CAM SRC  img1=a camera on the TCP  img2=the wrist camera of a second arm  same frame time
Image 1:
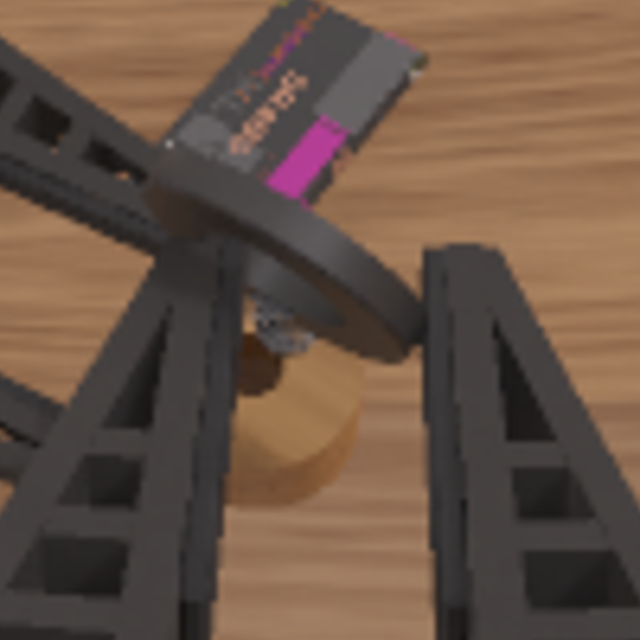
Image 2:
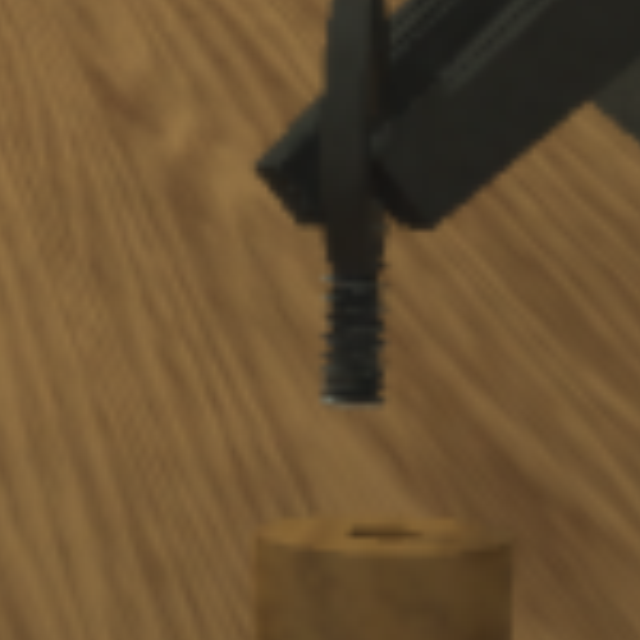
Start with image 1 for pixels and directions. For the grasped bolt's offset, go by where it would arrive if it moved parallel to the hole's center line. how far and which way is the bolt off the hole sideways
3.1 mm right
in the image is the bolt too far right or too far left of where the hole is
too far right
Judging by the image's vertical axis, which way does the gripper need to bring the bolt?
Down
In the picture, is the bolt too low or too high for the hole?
It's too high in the picture.
